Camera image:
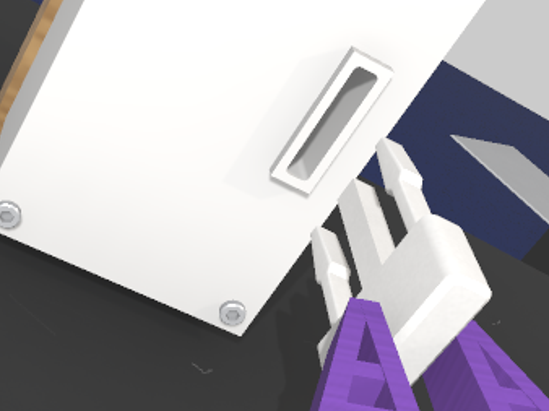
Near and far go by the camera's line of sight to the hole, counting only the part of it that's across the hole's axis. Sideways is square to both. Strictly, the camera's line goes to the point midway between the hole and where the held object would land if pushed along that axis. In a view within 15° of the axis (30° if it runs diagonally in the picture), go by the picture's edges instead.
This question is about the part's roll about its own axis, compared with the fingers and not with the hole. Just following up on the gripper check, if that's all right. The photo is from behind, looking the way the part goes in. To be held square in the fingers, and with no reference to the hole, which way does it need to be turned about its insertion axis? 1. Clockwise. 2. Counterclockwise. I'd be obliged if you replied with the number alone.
2
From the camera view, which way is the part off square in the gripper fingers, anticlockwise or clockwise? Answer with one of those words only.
clockwise
